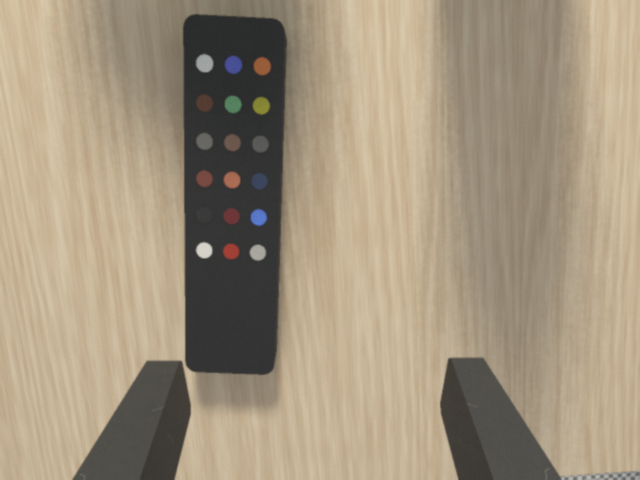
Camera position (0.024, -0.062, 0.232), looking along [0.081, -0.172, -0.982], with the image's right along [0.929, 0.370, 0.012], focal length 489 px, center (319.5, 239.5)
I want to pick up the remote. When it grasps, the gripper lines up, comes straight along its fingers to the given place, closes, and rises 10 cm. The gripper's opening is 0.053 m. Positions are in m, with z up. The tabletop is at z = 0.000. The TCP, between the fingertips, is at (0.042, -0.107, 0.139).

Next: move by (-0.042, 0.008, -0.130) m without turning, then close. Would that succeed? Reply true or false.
true

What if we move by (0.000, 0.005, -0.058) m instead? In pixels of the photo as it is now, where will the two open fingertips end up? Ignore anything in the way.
(237, 284) and (403, 282)

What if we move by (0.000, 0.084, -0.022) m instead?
(335, 9) and (573, 8)
